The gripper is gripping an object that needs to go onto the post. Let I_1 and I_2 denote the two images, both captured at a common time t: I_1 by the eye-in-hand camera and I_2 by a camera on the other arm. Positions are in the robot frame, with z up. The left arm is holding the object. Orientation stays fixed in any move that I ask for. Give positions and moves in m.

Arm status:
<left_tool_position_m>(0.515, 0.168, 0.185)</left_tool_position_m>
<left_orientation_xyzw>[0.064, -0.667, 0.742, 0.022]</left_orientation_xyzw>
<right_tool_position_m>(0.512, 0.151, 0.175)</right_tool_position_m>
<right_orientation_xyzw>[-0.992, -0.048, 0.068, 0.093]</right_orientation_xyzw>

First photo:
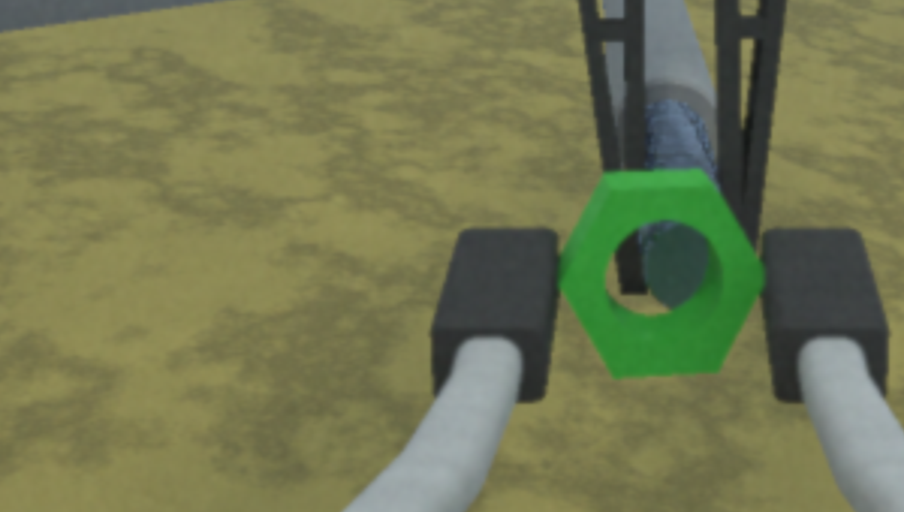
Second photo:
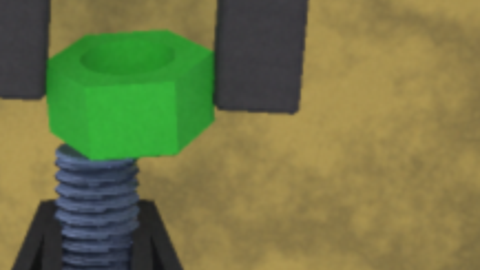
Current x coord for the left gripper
0.515
